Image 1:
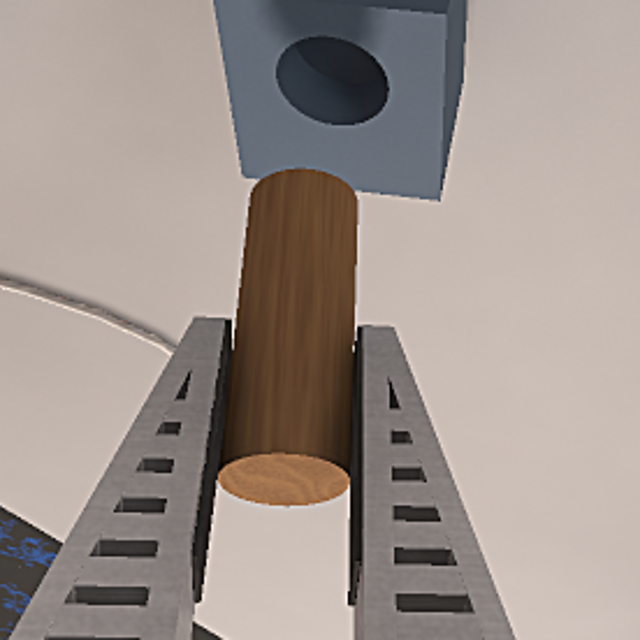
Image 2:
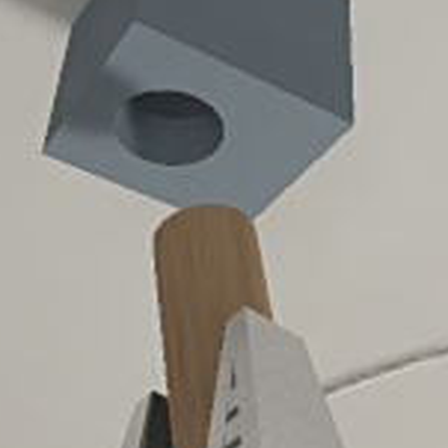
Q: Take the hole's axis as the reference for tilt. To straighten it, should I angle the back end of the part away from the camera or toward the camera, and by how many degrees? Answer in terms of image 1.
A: Toward the camera, 2.4 degrees

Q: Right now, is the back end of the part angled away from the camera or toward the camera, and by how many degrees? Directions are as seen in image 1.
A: Away from the camera, 2.4 degrees

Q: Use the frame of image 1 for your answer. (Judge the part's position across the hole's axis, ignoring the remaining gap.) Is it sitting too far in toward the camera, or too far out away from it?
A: Too far out away from it

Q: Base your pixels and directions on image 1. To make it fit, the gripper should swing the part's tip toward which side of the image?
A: Right

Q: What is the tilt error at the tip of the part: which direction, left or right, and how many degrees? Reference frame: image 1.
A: Left, 10.9°
